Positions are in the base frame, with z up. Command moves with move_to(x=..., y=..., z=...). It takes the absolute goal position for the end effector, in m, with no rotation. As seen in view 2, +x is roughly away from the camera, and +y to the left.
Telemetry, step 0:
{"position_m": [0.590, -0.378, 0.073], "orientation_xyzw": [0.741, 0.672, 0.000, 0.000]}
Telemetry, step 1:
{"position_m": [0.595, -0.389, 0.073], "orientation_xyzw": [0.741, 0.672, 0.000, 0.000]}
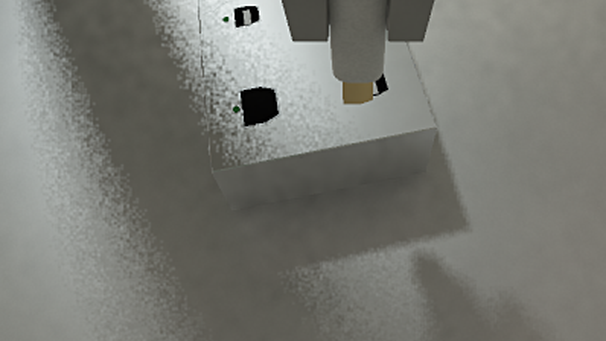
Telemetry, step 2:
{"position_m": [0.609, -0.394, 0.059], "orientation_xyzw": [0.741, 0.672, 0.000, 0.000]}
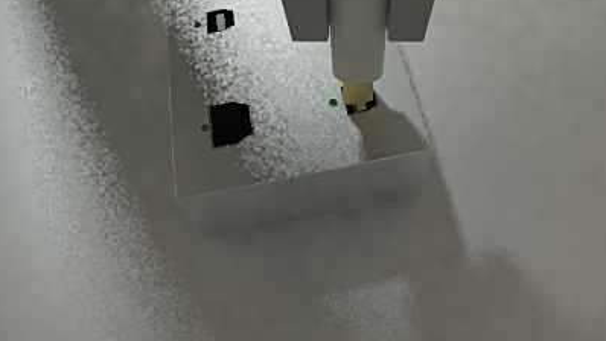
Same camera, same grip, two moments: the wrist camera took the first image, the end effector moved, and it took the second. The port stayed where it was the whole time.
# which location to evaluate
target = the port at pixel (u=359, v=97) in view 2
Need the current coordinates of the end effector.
[0.609, -0.394, 0.059]
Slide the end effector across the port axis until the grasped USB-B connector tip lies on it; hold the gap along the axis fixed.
move_to(x=0.608, y=-0.394, z=0.059)
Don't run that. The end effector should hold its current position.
move_to(x=0.609, y=-0.394, z=0.059)
